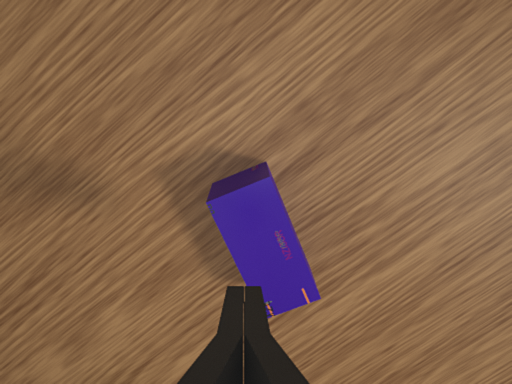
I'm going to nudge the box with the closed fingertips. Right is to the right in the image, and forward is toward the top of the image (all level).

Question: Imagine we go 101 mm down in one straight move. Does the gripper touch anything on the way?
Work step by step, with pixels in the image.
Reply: Path of the gripper's tip: [243, 310] to [244, 218]
Height above the table: 95 mm to -6 mm
After 58 mm, a finger hits the box at [245, 228].
Answer: Yes
